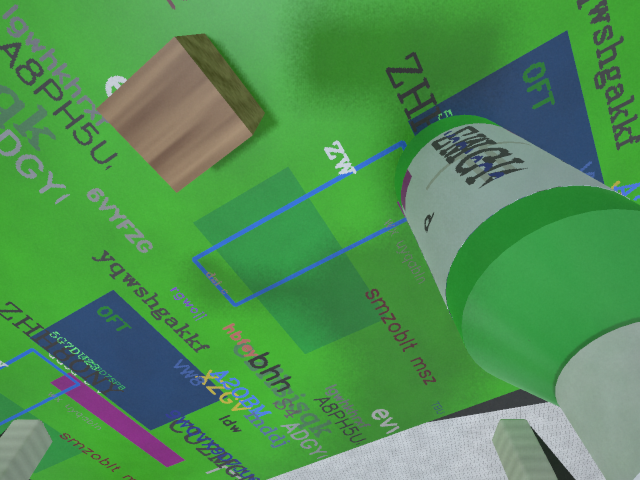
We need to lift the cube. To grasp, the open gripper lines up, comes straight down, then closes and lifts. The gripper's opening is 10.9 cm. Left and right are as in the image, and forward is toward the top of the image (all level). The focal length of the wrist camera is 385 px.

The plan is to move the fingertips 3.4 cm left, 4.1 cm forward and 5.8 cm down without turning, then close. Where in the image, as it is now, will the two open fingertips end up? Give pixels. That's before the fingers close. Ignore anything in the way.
(6, 184) and (345, 186)

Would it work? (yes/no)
no

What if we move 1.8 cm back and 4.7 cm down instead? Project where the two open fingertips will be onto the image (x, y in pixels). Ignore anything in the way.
(141, 342) and (433, 342)
